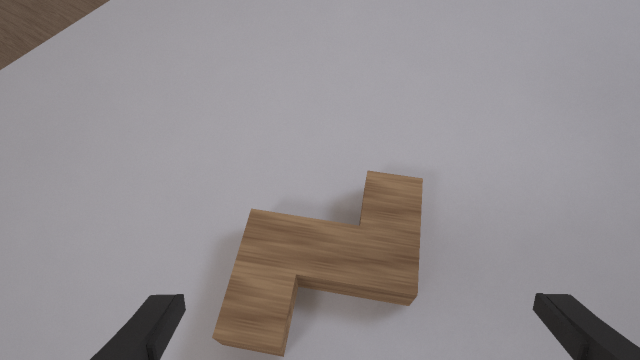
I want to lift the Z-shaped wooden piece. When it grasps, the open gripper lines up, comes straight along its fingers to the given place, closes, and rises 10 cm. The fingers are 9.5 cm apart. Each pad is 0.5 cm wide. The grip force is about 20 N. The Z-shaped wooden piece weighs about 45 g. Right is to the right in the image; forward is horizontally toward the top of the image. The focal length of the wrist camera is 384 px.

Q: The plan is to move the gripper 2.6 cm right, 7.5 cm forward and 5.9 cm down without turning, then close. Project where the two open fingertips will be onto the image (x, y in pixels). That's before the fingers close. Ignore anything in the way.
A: (300, 179) and (488, 179)

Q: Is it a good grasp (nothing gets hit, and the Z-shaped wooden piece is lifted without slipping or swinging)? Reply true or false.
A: true

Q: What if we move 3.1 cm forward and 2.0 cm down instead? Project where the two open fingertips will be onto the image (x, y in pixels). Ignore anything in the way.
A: (217, 227) and (482, 226)

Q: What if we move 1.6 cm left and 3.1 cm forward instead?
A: (153, 200) and (453, 199)

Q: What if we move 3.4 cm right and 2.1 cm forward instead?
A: (309, 230) and (626, 229)

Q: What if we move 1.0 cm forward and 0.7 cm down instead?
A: (198, 272) and (513, 271)

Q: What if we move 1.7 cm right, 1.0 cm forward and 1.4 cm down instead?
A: (257, 279) and (556, 279)

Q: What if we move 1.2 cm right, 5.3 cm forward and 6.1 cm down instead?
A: (268, 221) and (466, 220)

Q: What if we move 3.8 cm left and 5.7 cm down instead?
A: (135, 337) and (371, 336)
